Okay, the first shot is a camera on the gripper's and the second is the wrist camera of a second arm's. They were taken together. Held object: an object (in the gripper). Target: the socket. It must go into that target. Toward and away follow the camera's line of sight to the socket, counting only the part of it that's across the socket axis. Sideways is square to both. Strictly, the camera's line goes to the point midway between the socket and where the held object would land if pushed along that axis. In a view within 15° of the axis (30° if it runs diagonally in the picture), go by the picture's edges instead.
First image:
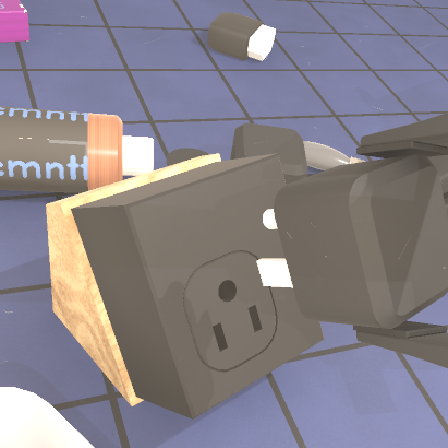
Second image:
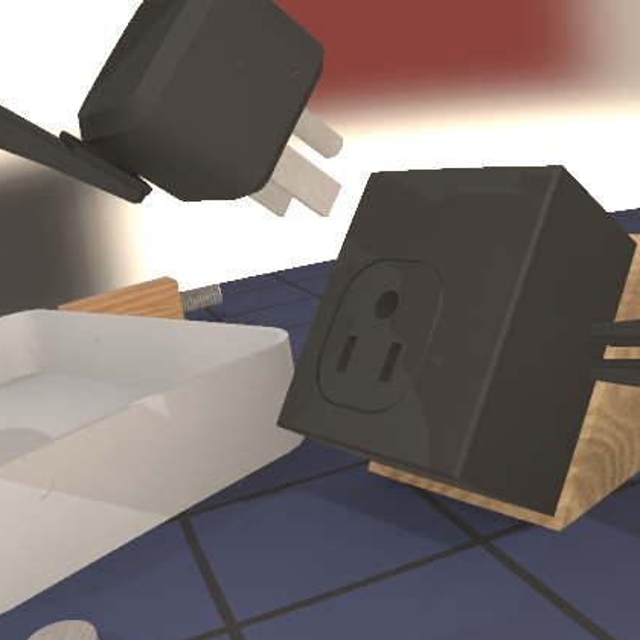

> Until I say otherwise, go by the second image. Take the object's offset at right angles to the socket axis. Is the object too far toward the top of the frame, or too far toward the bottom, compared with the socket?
Too far toward the top
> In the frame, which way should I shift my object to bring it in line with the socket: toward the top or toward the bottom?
bottom
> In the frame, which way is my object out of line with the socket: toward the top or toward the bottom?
top
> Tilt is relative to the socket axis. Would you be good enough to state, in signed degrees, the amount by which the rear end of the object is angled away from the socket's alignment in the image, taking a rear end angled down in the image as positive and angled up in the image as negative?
-2°
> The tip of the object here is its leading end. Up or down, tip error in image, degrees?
Down 2°
